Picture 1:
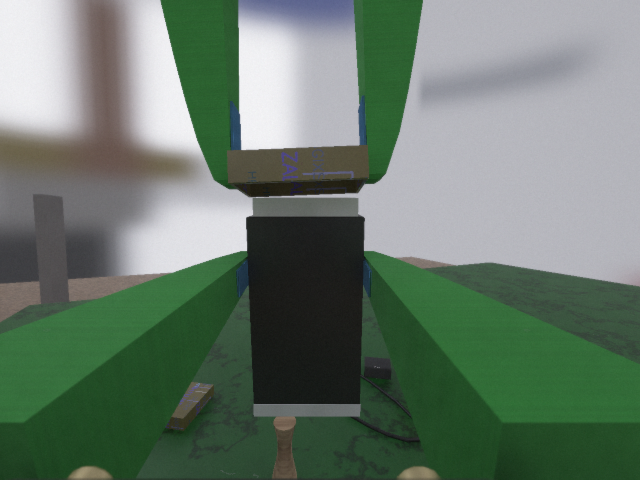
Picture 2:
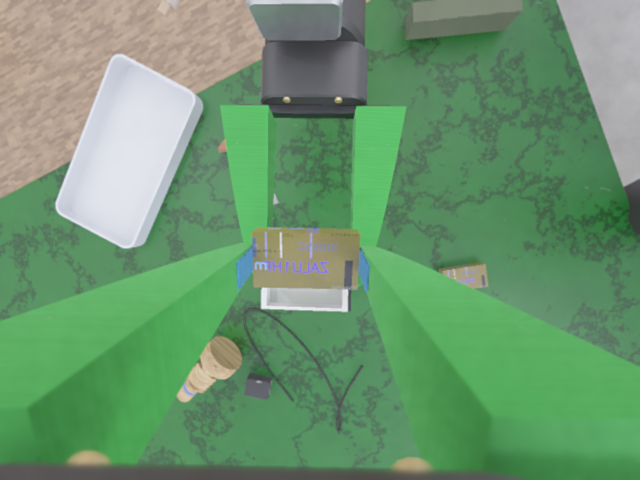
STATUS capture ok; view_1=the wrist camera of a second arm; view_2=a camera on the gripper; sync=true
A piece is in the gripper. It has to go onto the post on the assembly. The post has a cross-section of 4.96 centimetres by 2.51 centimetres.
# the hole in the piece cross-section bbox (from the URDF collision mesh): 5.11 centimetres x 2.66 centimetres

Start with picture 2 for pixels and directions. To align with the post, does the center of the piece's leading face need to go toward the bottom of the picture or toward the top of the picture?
Down

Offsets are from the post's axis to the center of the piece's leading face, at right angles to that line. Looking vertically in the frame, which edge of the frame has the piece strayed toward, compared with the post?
The top edge

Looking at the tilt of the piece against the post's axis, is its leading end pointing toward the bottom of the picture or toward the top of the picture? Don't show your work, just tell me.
Up

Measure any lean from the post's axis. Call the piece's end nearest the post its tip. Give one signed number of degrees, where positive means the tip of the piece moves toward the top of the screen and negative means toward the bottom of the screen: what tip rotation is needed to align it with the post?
-10.8

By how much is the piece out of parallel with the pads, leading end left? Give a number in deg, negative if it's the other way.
0.0

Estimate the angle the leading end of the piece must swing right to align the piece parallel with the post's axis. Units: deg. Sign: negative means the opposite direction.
2.0

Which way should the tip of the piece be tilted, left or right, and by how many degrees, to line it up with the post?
Right, 2.0 degrees

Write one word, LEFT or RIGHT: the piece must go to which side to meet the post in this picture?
LEFT

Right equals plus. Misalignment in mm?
2 mm
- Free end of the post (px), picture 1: [306, 197]
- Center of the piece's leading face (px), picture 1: [301, 189]
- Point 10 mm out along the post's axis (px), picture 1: [306, 177]
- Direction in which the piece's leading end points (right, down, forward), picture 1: [0.04, 1.00, -0.03]
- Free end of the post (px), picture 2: [304, 288]
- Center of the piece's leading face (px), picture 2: [307, 254]
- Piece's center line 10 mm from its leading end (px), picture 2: [306, 259]
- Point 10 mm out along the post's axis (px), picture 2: [302, 292]
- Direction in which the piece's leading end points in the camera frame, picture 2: [0.00, -0.23, 0.97]
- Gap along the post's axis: 4 mm
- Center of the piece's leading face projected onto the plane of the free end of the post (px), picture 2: [307, 253]
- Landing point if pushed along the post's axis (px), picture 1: [301, 198]

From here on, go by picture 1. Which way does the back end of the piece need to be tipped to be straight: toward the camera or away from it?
The back end needs to be tipped toward the camera.
